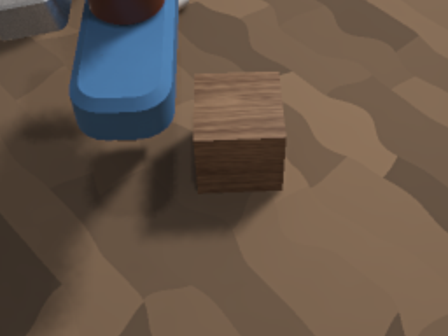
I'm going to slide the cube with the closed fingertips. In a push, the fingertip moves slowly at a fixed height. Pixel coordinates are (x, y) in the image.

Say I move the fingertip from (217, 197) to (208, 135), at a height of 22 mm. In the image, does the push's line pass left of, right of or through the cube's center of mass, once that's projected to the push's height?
Left of it

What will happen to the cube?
It slides, and turns clockwise by about 40° (seen from above).
